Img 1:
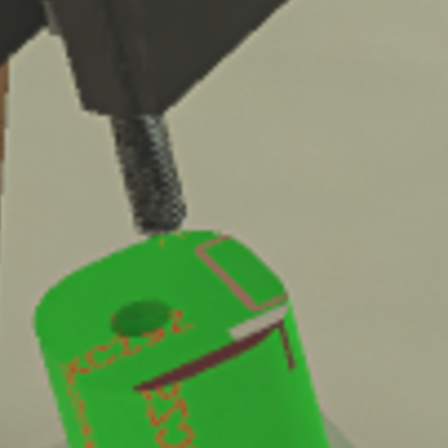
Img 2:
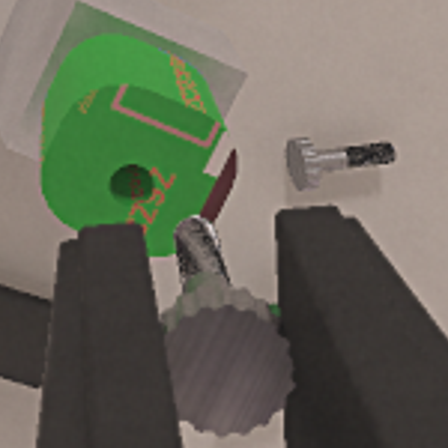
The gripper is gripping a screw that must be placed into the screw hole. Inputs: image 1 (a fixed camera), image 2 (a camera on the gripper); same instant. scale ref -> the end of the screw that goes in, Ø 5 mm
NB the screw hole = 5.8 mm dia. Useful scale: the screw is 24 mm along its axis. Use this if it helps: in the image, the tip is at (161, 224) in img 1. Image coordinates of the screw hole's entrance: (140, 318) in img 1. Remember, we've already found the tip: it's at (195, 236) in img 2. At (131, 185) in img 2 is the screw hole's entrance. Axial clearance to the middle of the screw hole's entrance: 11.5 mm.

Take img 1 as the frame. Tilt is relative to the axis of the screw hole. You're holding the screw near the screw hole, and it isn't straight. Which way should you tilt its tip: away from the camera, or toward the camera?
away
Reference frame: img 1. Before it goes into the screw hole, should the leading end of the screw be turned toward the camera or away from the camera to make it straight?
away
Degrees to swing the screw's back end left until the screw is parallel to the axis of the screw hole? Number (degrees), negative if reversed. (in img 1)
+2.4
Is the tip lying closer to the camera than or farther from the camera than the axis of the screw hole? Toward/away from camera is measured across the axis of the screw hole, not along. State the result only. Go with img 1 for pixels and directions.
closer
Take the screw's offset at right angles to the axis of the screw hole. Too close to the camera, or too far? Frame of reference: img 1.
Too close.
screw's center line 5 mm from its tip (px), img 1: (149, 173)
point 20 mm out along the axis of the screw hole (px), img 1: (86, 130)
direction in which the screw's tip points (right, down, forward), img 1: [0.23, 0.94, 0.26]
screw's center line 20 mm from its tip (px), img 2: (218, 343)
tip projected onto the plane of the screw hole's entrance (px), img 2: (180, 183)
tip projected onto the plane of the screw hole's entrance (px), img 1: (192, 332)
